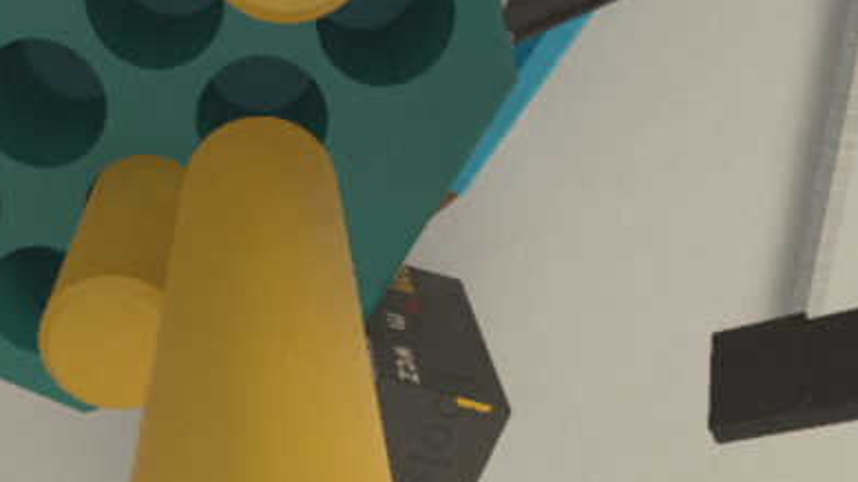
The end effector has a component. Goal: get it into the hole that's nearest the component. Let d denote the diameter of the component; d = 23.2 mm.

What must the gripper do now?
Shift the component 1 mm to the far side. Then slide it straight in.
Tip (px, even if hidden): [260, 186]
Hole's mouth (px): [261, 121]
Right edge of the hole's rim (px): [328, 121]
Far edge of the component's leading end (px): [260, 244]
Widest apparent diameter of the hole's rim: 133 px
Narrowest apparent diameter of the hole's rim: 128 px
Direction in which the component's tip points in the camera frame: [0.00, -0.45, 0.89]
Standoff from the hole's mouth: 36 mm
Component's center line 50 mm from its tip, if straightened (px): [260, 350]
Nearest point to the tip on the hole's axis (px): [262, 193]
